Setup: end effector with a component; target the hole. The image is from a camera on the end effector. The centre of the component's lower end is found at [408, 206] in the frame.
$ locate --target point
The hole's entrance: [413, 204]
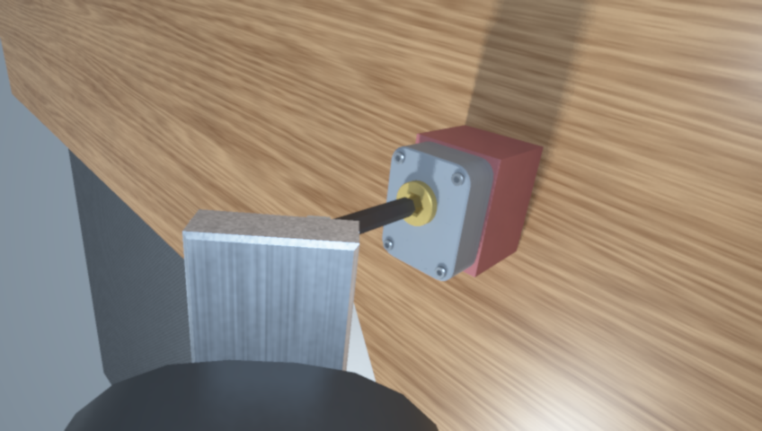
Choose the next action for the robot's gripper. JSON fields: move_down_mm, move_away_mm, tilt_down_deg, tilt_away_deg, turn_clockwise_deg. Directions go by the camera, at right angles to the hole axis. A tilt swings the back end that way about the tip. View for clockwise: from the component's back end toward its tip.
{"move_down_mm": -0.1, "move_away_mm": -0.1, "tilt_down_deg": 1, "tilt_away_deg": 0, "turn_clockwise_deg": 0}
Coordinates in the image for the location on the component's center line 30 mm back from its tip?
[359, 222]
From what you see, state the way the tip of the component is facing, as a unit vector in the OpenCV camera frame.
[0.68, -0.23, 0.70]
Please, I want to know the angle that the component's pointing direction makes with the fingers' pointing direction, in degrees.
46°
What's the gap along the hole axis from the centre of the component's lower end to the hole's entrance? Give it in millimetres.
3 mm
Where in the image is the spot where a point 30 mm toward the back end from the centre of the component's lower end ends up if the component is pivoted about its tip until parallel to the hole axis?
[359, 223]
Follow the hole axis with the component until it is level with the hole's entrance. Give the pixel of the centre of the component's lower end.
[413, 204]
